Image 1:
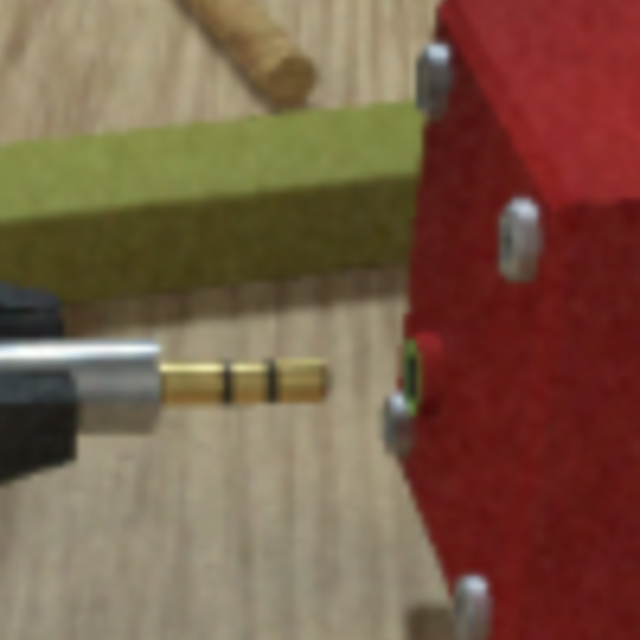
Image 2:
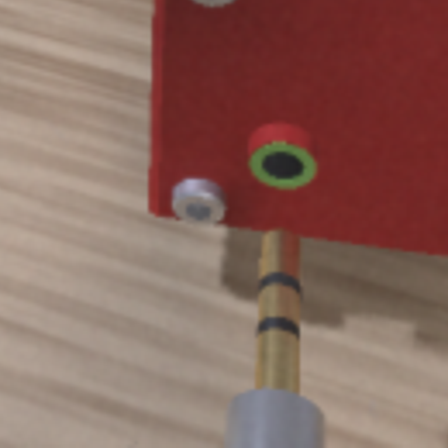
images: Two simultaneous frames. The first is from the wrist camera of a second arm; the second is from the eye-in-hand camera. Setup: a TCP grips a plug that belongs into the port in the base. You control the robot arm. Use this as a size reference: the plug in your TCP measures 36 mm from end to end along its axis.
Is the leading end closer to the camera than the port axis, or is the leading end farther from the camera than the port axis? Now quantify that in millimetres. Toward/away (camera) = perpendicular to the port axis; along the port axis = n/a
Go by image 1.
closer, 0.1 mm
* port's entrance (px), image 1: (411, 377)
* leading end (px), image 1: (326, 380)
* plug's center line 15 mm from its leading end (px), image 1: (141, 386)
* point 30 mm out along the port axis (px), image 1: (40, 390)
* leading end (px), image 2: (281, 237)
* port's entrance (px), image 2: (282, 165)
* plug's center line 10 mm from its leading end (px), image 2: (277, 360)
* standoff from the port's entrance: 6.9 mm
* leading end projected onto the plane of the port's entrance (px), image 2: (283, 165)
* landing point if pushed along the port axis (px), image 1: (411, 377)
